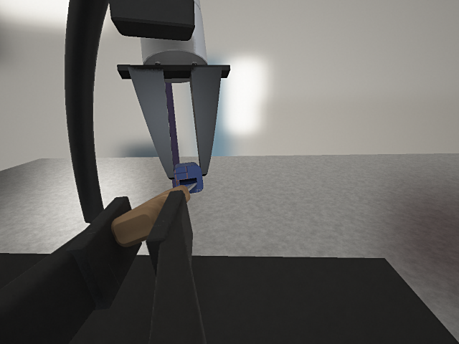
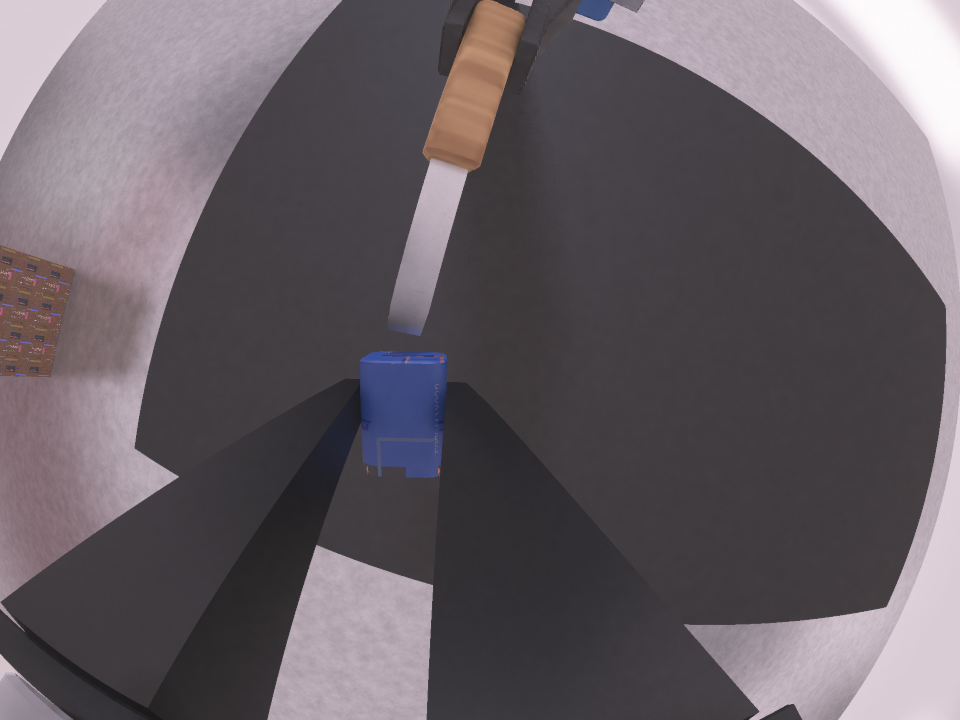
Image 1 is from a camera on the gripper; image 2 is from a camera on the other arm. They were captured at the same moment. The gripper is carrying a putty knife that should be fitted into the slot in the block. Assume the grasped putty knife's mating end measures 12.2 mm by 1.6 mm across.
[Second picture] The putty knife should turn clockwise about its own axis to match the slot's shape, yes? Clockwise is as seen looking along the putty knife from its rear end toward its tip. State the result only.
Yes
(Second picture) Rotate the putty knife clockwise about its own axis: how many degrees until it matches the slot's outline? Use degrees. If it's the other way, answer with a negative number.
15
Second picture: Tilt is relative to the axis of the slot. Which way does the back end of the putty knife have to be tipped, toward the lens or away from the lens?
Away from the lens
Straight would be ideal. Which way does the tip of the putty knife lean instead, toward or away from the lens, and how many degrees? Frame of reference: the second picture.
Away from the lens, 6°
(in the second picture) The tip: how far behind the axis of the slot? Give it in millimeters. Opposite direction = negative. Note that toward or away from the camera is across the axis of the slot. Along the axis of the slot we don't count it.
2
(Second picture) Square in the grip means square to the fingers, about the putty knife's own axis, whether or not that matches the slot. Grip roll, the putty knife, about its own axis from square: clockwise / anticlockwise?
Anticlockwise
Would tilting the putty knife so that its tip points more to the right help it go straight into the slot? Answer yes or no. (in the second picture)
yes
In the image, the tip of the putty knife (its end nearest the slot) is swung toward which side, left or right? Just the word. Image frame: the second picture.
left
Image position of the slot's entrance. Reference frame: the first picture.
[188, 181]
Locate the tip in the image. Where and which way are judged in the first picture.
[191, 184]
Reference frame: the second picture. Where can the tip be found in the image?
[403, 332]
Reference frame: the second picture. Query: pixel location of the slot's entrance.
[408, 355]
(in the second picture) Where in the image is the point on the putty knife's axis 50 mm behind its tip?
[445, 177]
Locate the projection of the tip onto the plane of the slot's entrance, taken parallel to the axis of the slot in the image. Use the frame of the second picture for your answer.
[403, 354]
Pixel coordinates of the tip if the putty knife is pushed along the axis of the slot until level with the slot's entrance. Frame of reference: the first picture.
[190, 183]
